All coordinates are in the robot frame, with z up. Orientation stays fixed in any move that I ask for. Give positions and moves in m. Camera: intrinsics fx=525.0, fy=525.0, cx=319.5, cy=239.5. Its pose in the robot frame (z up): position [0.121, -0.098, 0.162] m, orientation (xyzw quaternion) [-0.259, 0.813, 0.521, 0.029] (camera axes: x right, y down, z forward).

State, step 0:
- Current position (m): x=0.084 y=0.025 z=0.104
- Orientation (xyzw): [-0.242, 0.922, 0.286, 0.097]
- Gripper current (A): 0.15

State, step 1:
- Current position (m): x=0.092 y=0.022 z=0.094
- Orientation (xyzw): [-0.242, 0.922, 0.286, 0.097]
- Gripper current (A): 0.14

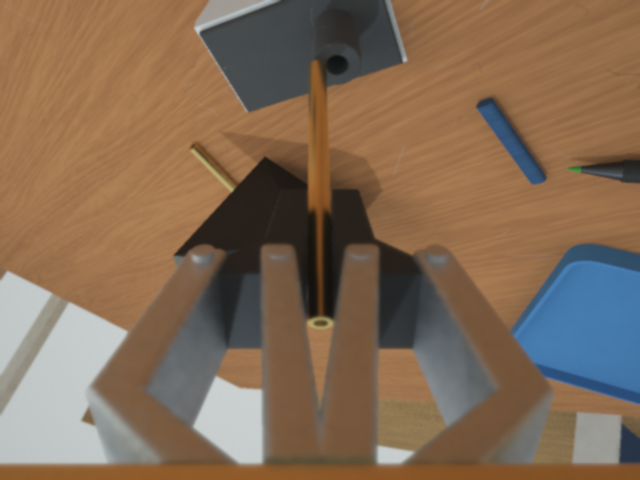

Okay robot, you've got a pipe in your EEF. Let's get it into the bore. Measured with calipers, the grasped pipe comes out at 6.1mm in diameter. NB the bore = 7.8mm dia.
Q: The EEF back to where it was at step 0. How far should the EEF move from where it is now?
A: x=-0.008 y=0.003 z=0.010

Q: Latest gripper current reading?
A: 0.14 A

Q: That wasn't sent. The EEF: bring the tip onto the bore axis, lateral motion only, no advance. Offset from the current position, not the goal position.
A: x=-0.006 y=-0.003 z=-0.002

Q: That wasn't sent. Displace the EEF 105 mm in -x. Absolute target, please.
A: x=-0.013 y=0.022 z=0.094
